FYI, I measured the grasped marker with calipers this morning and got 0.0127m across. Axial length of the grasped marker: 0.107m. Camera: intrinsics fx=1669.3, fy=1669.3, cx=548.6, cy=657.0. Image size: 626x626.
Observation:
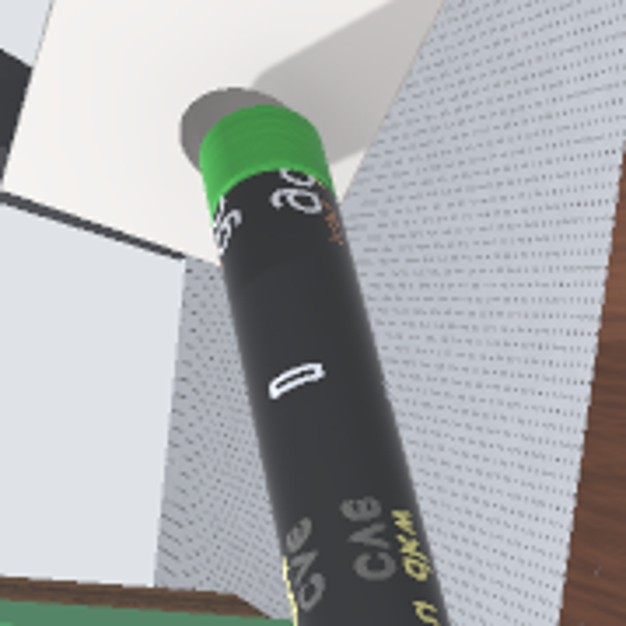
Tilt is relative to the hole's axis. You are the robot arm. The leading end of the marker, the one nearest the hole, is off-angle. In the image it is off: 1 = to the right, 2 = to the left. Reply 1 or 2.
2
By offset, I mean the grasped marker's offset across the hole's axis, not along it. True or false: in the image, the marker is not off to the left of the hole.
True
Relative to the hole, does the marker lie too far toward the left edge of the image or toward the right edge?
It lies too far toward the right edge.
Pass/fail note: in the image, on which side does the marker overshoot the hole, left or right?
Right
